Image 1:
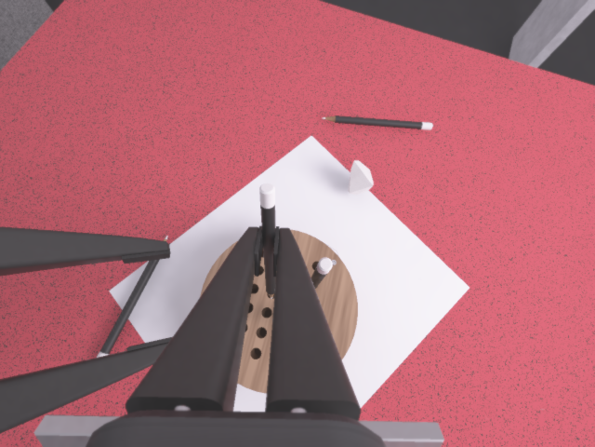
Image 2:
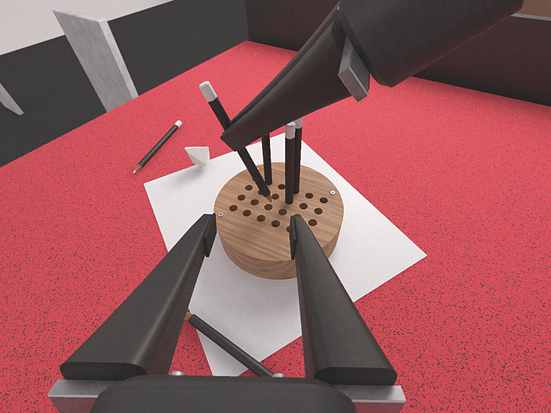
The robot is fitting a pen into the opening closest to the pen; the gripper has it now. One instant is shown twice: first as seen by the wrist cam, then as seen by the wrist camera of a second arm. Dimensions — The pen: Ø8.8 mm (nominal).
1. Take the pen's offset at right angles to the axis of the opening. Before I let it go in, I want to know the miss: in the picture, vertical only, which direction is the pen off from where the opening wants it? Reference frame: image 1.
Down
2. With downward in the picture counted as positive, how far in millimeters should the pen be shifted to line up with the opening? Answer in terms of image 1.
-4.9 mm
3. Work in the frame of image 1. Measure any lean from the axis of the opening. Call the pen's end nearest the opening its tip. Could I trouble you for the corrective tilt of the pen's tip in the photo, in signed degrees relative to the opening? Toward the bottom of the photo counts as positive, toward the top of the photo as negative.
-21.4°
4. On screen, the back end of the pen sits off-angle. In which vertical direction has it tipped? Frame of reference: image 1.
Up
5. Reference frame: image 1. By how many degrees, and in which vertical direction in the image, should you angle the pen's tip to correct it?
21.4° up
